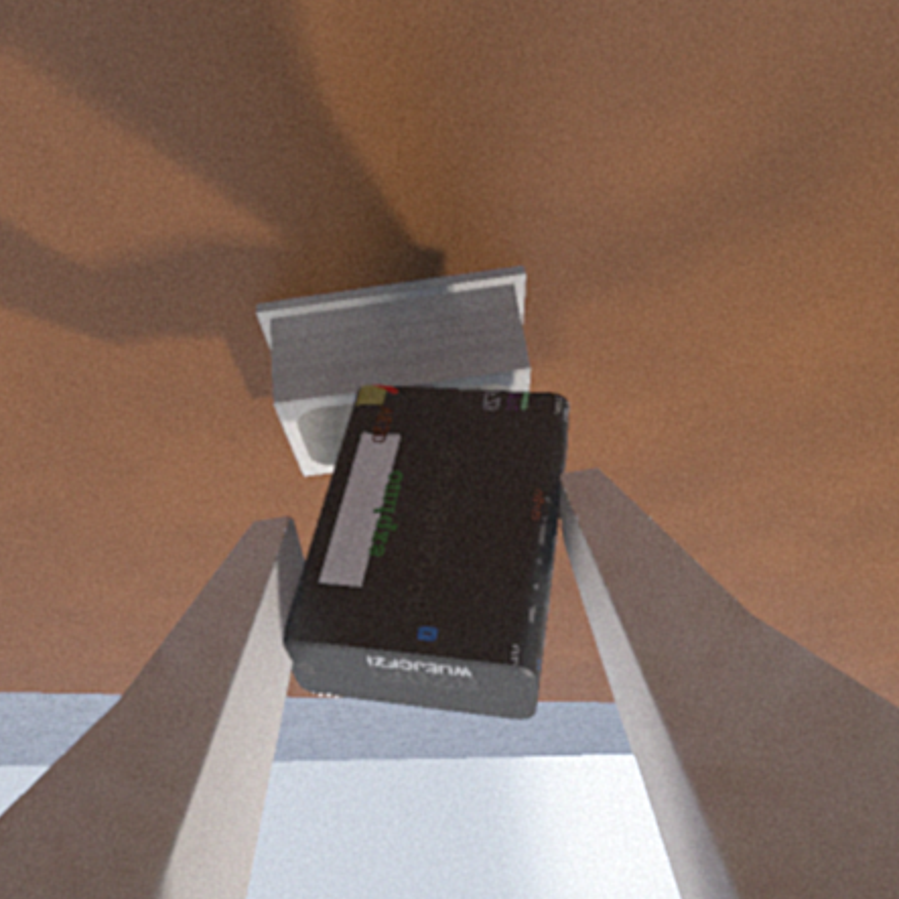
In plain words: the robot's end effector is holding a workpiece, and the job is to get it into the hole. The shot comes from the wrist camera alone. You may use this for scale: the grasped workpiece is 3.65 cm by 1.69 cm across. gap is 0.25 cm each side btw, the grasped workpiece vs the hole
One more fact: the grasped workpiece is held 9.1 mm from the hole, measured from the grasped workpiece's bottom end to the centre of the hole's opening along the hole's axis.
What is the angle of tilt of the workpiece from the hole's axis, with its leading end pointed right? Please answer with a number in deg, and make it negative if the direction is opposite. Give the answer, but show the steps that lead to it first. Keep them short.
Leading end at (462,421)
50 mm back along its center line: (408,678)
If it were straight, that would be at (504,701)
The difference has a component of 90.7 px left
At about 6.78 px/mm, that's 90.7 / 6.78 = 13.4 mm
Its tail end leans asin(13.4 / 50) = 16° that way, so its leading end points right
So: +16
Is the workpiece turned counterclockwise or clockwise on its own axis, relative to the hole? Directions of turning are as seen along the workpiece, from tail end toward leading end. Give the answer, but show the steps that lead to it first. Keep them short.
Across its leading end, its midline runs from (364,416) to (566,427)
Matched to the hole, that would run from (364,413) to (566,430)
So it's rolled about 3° counterclockwise
So: Counterclockwise
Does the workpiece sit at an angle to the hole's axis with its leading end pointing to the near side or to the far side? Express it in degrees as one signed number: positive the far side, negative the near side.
+12
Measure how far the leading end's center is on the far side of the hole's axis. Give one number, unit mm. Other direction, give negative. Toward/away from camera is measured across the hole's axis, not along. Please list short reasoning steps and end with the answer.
Leading end at (462,421), hole at (407,427)
Gap along the axis ≈ 9.1 mm
Pushed straight in, it lands at (456,378)
Its miss has a component of 42.0 px to the near side
Scale that way ≈ 3.0 px/mm
Offset = 42.0 / 3.0 = 14.0 mm
So: -14.0
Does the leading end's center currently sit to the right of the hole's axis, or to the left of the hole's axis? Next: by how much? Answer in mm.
Right, 10.2 mm
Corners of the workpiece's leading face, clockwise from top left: (357,383), (567,392), (564,458), (372,446)
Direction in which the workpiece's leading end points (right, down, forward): [0.19, -0.83, 0.52]
